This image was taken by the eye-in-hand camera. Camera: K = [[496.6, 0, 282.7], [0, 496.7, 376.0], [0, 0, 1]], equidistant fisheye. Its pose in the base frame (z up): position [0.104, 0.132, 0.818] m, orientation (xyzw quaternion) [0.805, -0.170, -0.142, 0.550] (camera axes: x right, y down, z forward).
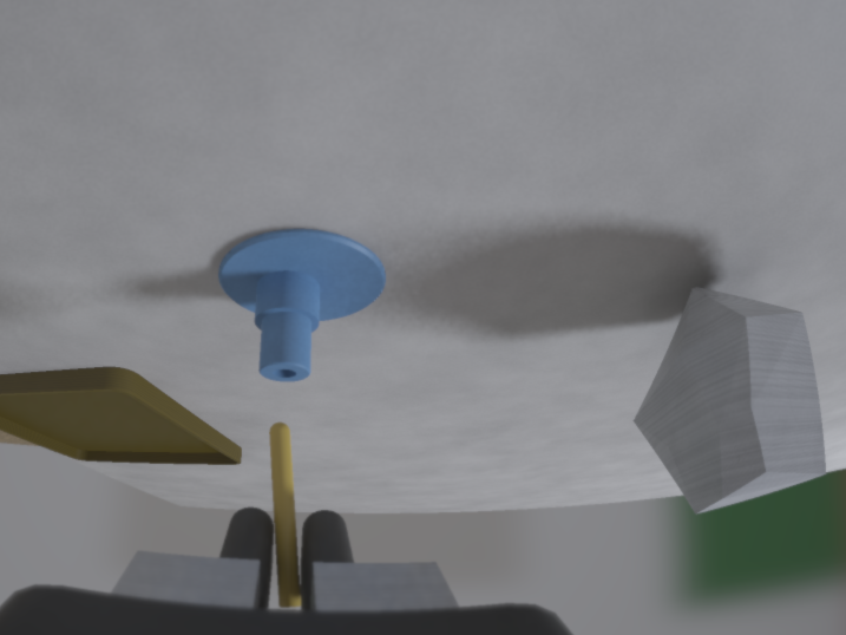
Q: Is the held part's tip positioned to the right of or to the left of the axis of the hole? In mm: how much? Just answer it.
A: Left, 0.8 mm
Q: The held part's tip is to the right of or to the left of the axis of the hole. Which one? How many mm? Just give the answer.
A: Left, 0.8 mm
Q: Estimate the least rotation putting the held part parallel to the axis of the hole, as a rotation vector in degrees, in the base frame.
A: [-2, -5, 0]
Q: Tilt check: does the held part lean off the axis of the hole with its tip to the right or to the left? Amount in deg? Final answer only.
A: Left, 6 degrees
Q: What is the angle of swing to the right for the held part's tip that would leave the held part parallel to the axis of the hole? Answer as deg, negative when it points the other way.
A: 6
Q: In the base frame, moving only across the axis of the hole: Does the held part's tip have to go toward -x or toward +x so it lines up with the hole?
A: +x
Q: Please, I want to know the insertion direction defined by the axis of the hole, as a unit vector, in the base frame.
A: [0.00, 0.00, -1.00]
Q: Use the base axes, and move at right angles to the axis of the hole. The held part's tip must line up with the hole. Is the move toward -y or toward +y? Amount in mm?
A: -y, 0.3 mm
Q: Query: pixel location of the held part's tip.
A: (279, 422)
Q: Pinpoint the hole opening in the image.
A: (284, 373)
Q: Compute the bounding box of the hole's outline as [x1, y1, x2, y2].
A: [272, 369, 296, 377]
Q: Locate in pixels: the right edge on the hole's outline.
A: (296, 374)
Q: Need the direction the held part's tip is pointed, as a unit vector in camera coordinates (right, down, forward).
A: [-0.06, -0.93, 0.36]
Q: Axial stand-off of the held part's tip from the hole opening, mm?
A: 13.0 mm
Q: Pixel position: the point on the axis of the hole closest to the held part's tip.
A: (282, 422)
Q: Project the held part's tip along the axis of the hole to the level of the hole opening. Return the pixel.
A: (281, 373)
